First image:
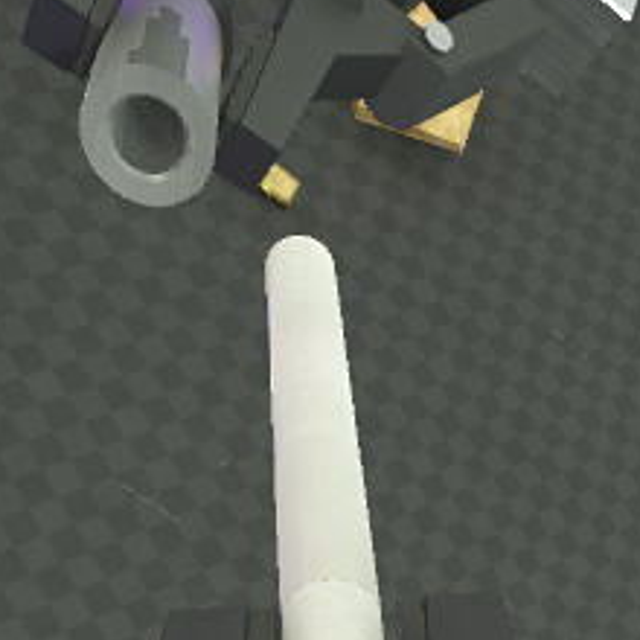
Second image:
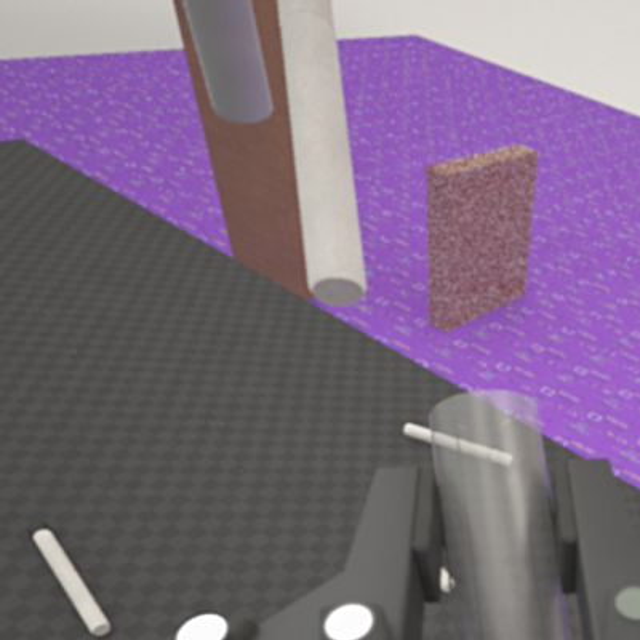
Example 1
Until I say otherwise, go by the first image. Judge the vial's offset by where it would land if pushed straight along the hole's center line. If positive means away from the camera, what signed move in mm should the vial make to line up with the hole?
-4.4 mm
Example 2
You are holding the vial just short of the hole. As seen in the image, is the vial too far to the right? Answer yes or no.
Yes
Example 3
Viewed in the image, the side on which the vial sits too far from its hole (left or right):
Right
